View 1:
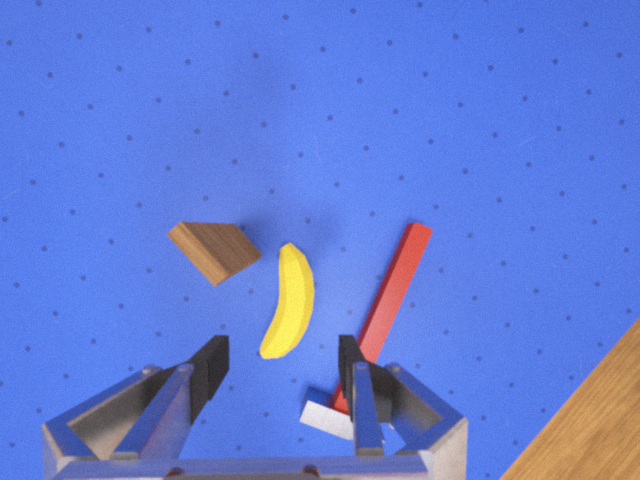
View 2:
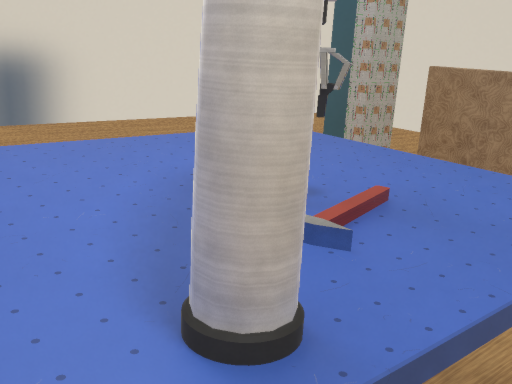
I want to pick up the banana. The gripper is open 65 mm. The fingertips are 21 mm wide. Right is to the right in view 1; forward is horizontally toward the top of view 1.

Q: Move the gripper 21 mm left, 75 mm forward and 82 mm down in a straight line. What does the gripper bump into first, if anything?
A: The tall wooden block
